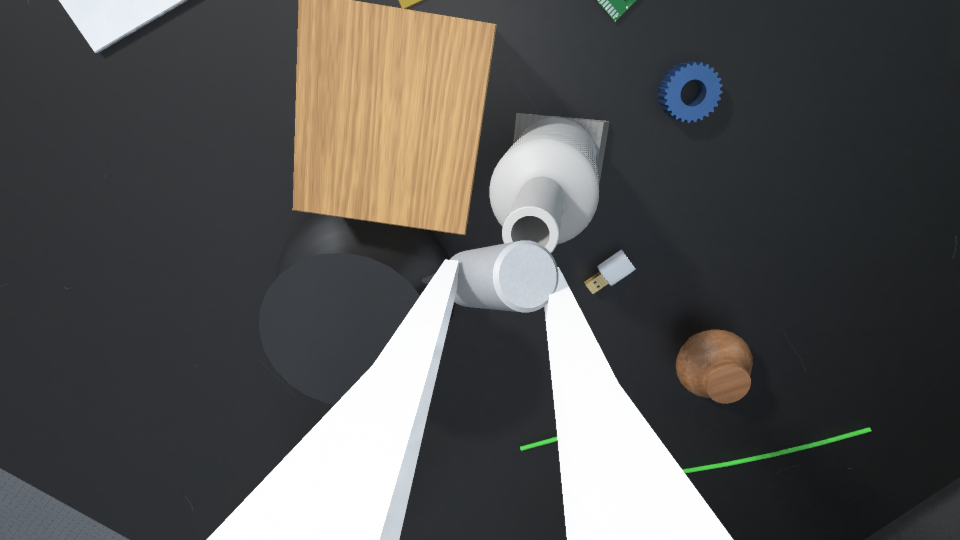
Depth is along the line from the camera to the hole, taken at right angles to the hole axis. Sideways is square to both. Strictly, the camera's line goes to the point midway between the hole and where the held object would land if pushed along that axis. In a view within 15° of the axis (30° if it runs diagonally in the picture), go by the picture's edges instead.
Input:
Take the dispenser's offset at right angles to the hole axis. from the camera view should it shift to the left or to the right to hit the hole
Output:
to the right

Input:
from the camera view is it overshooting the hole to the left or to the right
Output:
to the left

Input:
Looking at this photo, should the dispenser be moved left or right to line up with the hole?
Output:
It should be moved right.

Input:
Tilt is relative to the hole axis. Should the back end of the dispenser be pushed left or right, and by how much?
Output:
Left, 16°

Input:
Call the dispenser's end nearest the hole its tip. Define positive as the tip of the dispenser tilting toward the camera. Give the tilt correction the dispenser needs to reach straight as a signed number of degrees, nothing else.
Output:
35

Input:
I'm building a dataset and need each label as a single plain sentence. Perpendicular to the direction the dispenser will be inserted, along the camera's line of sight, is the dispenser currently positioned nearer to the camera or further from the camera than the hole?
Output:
It is positioned further from the camera.
